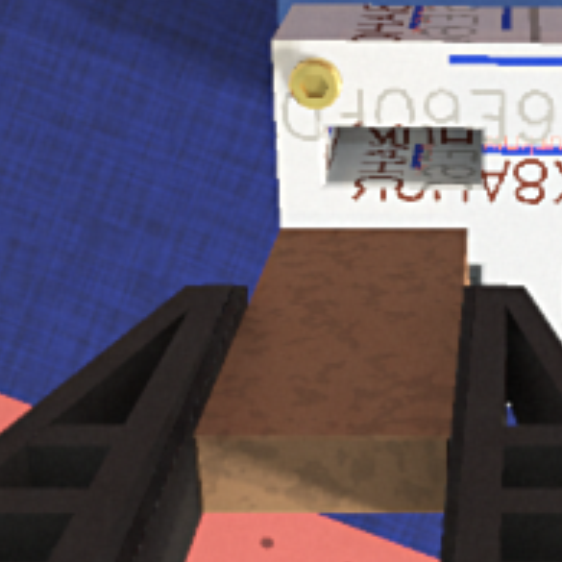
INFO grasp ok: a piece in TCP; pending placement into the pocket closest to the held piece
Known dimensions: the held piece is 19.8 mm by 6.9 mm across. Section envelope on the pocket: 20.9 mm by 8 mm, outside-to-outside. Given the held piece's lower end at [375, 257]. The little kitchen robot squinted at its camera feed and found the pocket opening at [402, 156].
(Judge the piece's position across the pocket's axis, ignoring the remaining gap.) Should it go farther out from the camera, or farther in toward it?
Farther out from the camera, 2.8 mm.

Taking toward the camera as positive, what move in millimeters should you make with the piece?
-2.8 mm
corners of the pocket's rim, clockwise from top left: [322, 127], [482, 129], [481, 186], [324, 184]
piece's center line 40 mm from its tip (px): [329, 454]
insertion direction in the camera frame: [0.00, -0.36, 0.93]
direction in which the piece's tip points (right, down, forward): [-0.01, -0.32, 0.95]
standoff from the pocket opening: 37.3 mm
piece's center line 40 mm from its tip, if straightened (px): [327, 469]
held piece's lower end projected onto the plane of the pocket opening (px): [403, 136]
